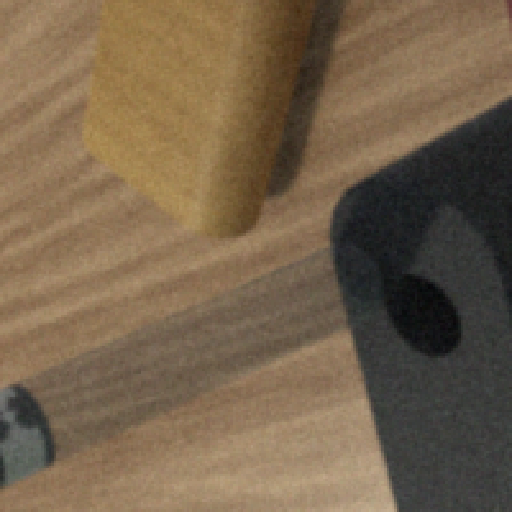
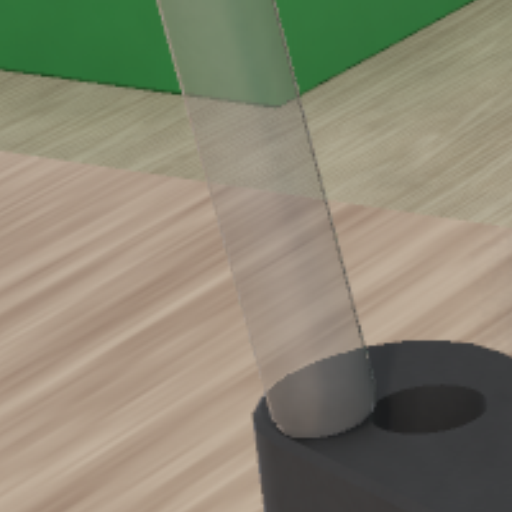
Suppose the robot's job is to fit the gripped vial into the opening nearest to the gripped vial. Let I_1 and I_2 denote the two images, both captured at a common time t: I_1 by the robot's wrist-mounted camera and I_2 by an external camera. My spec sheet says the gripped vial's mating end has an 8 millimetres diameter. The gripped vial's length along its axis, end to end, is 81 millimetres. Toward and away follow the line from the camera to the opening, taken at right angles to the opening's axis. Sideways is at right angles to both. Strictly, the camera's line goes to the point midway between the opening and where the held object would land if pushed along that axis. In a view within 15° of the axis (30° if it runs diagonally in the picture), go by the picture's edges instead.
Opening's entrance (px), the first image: [422, 315]
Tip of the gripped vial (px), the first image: [358, 277]
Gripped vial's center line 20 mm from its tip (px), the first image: [202, 347]
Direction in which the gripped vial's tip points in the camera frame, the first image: [0.87, -0.30, 0.38]
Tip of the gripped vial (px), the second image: [327, 414]
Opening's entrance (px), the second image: [428, 408]
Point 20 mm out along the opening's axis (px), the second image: [401, 158]
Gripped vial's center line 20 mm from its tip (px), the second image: [261, 171]
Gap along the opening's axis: 0.6 mm
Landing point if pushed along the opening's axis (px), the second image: [328, 422]
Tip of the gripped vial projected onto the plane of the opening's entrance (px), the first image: [362, 275]
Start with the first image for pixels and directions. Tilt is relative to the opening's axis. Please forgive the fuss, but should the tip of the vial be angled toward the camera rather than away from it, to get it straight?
No
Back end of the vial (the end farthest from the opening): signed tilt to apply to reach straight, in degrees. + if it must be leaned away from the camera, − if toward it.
-5°
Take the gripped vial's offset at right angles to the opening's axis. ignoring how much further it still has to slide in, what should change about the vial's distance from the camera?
make it closer
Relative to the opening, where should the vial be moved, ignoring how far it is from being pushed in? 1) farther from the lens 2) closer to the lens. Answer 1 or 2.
2
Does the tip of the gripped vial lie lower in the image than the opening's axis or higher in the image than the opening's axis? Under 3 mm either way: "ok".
Higher
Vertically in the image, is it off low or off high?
High
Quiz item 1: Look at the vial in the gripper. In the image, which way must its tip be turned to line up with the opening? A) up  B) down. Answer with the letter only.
A
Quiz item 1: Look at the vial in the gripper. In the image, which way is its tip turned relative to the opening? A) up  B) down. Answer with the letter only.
B
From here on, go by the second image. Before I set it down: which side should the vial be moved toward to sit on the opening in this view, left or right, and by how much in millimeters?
Right, 7.4 millimeters
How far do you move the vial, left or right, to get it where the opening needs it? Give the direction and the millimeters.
7.4 mm right
